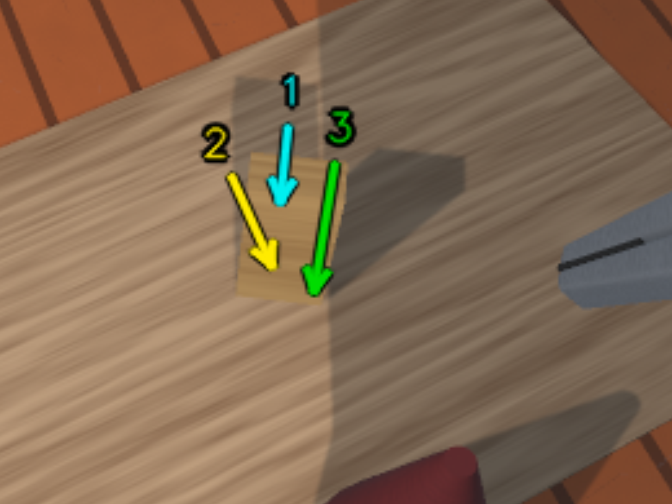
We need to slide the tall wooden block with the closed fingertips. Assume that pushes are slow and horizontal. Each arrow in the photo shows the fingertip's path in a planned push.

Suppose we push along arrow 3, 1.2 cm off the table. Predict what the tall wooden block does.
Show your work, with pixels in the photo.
The push goes from (334, 164) to (314, 291).
In the photo, it goes mostly down.
The center of mass is at (288, 233). Projected to the push's height, it's at (282, 268).
The push's line passes right of the center of mass.
Pushing down, right of the center of mass, turns it clockwise.
Answer: It slides, and turns clockwise by about 60° (seen from above).
